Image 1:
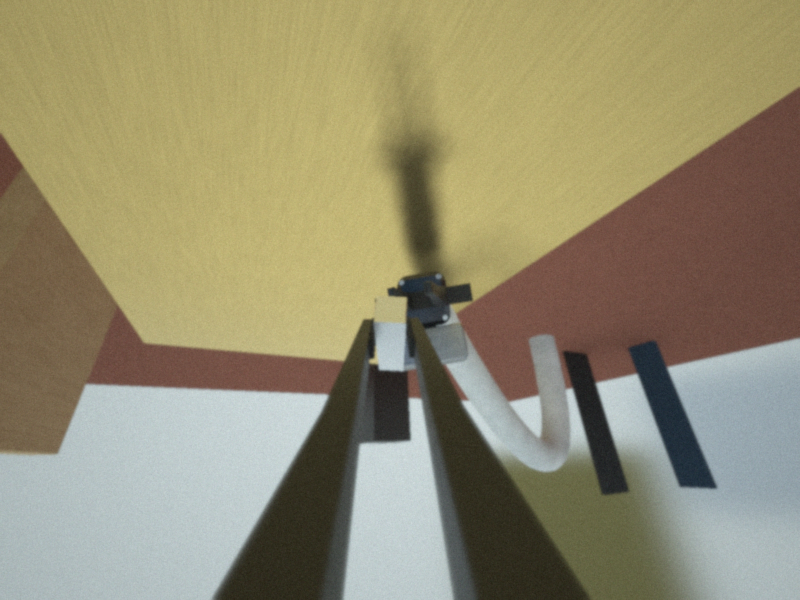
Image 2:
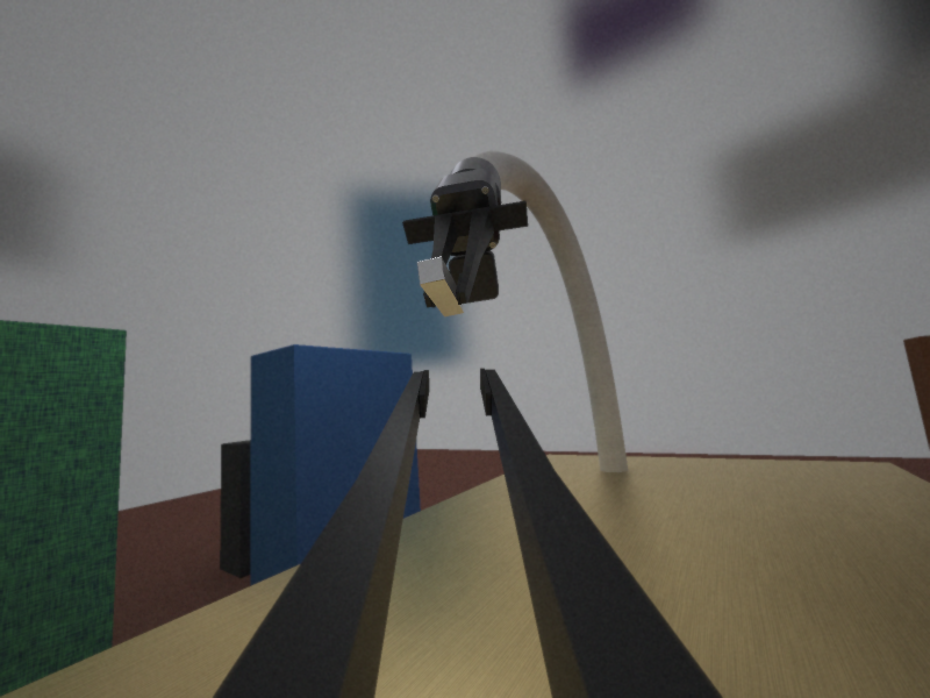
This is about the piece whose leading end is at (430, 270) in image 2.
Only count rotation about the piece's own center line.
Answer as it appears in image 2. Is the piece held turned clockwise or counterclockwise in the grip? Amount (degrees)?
counterclockwise, 5°
